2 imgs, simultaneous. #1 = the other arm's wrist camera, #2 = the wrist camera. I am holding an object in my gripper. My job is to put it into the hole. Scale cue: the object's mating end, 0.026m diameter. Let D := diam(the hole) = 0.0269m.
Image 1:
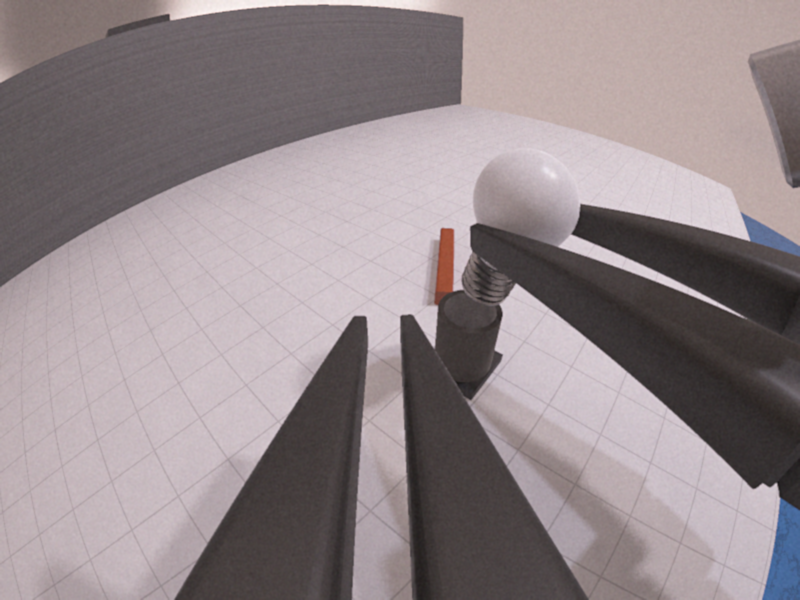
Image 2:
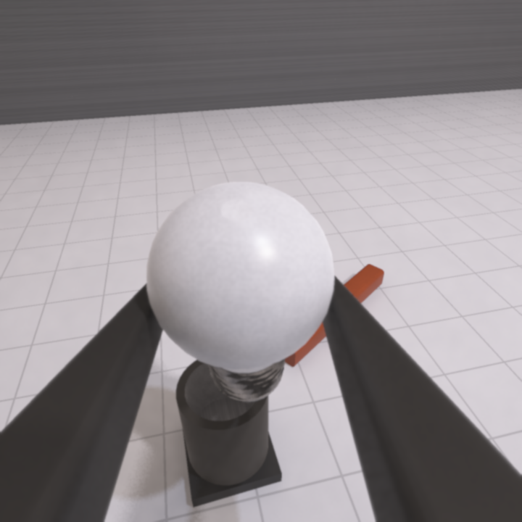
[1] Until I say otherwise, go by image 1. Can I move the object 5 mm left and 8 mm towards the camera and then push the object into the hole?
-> Not yet. Swing the object's back end 13° left and 10° away from the camera, pivoting on its bottom. Then make that move, and guide it straight in.
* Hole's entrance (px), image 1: (470, 309)
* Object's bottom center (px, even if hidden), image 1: (484, 286)
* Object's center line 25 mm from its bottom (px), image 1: (502, 251)
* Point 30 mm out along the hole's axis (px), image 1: (477, 259)
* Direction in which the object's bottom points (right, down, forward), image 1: [-0.15, 0.60, 0.79]
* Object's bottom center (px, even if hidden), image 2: (247, 366)
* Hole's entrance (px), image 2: (222, 386)
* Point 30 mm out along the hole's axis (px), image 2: (216, 327)
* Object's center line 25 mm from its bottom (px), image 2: (245, 332)
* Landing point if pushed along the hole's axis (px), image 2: (248, 384)
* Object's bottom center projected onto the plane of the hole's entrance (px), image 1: (481, 301)
